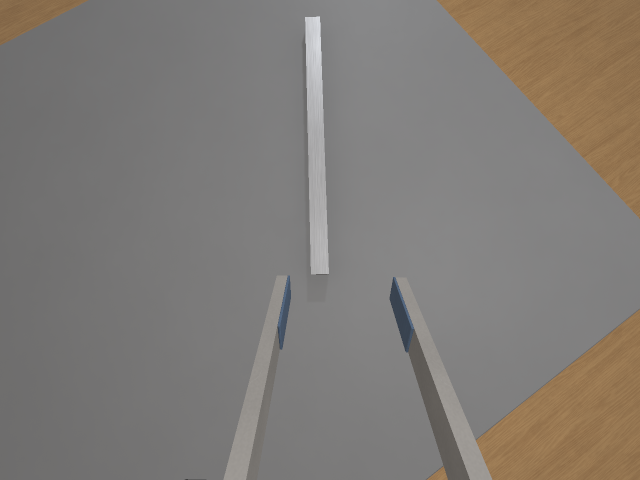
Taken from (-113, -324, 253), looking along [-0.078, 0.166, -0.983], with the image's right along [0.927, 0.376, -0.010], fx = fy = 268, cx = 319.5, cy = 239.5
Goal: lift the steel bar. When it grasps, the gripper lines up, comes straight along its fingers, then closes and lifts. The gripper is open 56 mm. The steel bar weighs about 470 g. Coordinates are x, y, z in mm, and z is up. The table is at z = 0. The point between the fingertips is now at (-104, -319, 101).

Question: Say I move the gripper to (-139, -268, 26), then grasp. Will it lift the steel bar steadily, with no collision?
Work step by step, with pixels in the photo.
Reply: Open fingertips: (287, 216) and (351, 217)
Their height above the table: 26 mm
Way in: clear.
Between the pads: nothing. They close 10 mm short of it.
Answer: No

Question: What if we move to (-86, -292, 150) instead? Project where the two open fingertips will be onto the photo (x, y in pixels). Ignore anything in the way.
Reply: (347, 237) and (491, 239)

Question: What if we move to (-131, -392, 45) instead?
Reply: (226, 367) and (303, 369)

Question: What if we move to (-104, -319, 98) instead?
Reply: (291, 286) and (389, 288)

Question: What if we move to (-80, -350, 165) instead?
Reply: (298, 411) and (486, 416)

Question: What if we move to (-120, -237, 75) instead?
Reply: (321, 169) and (400, 170)

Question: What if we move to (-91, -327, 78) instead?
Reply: (309, 307) and (397, 308)

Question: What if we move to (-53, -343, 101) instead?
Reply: (362, 366) and (468, 368)

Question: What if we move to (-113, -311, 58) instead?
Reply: (291, 271) and (369, 272)
